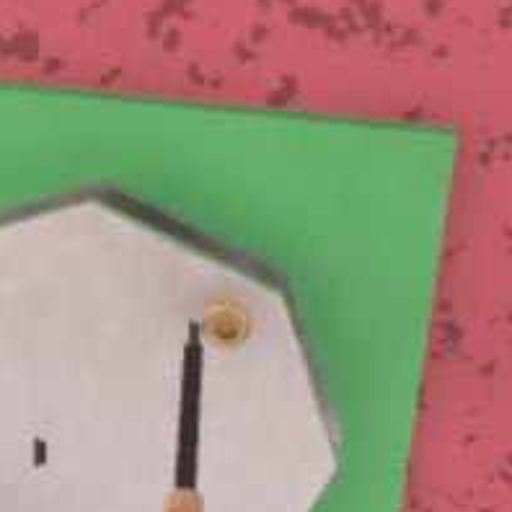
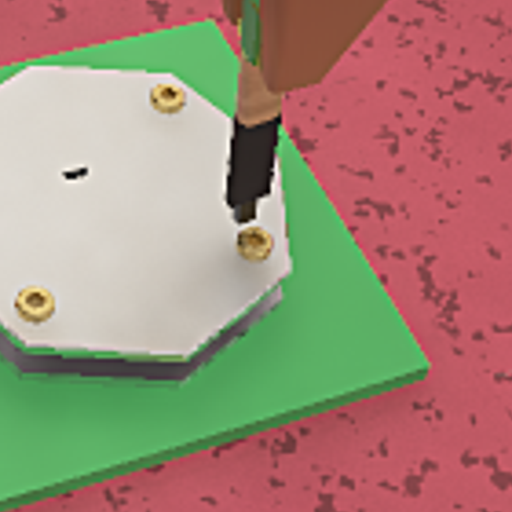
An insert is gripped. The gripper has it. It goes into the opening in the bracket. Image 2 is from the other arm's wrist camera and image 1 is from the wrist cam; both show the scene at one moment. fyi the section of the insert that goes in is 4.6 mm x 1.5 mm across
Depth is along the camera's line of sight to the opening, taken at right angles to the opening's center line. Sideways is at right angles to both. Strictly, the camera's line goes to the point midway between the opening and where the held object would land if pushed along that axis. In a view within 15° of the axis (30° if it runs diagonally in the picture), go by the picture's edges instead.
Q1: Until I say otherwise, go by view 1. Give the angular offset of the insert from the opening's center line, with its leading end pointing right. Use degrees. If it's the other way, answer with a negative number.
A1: -8
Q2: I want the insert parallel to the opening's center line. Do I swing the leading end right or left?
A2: Right
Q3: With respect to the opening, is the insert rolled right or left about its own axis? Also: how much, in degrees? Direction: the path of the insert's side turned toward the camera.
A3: Right, 1 degree
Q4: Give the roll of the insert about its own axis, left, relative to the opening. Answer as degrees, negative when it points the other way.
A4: -1
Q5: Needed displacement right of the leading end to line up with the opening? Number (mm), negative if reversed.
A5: -14.0
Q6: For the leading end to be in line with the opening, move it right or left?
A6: Left
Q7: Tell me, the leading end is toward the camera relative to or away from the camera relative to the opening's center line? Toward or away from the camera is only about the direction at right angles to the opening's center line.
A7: Toward
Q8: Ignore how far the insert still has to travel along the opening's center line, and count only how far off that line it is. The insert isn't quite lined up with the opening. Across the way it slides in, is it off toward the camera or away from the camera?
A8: toward
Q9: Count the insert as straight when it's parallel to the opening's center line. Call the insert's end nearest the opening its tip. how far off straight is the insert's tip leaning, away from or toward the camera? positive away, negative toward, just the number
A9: -8°
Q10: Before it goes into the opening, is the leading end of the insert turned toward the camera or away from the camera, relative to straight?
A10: toward
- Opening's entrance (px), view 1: [40, 452]
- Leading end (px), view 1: [194, 331]
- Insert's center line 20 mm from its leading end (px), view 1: [188, 431]
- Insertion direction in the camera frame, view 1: [0.04, -0.49, 0.87]
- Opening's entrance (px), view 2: [76, 174]
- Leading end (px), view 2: [244, 220]
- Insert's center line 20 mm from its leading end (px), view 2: [252, 158]
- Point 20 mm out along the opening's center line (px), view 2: [86, 97]
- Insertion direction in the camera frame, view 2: [0.02, 0.56, 0.83]
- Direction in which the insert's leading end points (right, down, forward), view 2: [0.15, 0.43, 0.89]
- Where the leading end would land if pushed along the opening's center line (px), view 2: [241, 230]
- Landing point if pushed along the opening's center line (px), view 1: [197, 321]
